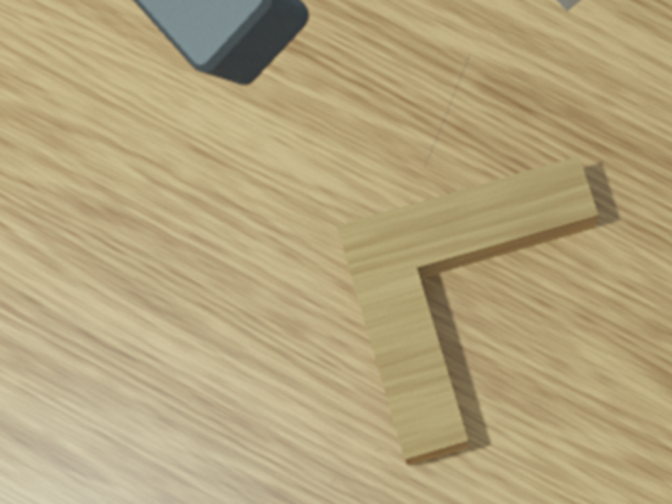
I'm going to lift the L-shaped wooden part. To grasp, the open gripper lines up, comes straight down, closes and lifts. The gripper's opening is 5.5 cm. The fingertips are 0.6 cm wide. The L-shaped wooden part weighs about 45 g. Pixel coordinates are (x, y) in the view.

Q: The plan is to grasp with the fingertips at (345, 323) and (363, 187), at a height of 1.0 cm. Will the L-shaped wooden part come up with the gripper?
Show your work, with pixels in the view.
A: Way in: clear.
The fingers overlap it by 0.8 cm from their tips.
They meet a corner or a slope.
That's too steep for friction to hold.
Answer: No
